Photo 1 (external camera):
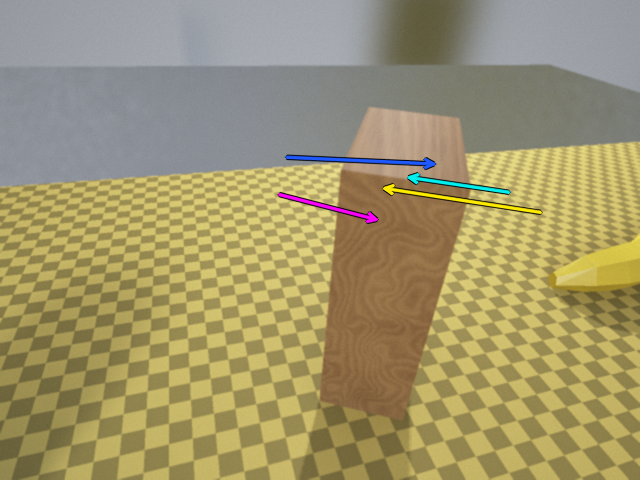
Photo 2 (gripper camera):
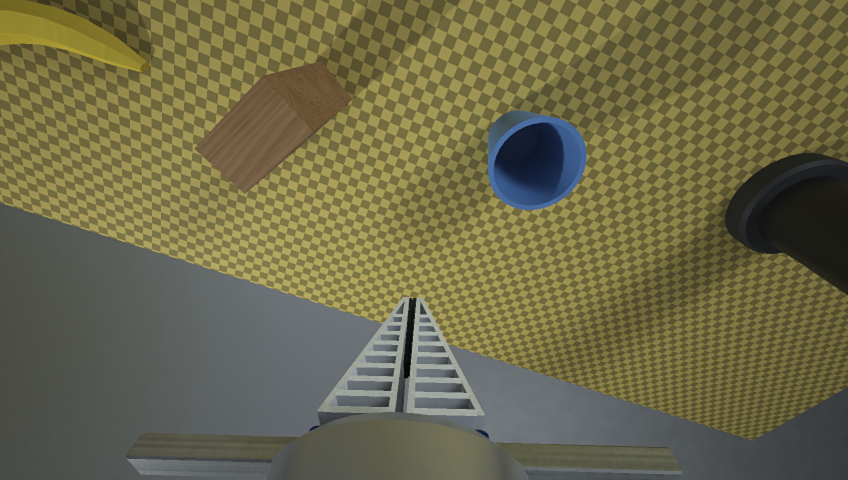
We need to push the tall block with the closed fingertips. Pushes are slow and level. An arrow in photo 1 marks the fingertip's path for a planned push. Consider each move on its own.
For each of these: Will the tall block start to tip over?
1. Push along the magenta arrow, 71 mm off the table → Yes
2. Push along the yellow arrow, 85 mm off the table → Yes
